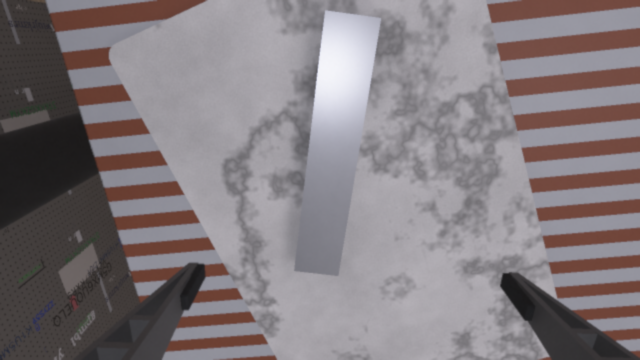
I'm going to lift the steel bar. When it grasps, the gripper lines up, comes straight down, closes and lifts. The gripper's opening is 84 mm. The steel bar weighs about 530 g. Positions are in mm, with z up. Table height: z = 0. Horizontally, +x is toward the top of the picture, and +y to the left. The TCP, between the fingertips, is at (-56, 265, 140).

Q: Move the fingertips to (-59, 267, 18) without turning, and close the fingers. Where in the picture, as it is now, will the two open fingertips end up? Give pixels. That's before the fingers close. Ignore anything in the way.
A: (263, 159) and (406, 163)

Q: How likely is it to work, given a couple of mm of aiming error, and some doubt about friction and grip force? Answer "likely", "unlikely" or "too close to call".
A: unlikely

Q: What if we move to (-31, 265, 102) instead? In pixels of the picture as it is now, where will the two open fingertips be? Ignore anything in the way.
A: (229, 150) and (465, 157)

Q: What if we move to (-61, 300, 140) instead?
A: (88, 285) and (377, 294)

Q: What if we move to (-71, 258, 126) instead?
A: (244, 286) and (497, 294)

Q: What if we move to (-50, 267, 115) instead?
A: (220, 215) and (466, 222)

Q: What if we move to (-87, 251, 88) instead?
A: (278, 267) and (470, 273)

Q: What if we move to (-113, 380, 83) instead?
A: (14, 305) and (189, 311)

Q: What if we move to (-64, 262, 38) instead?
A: (267, 179) and (422, 184)
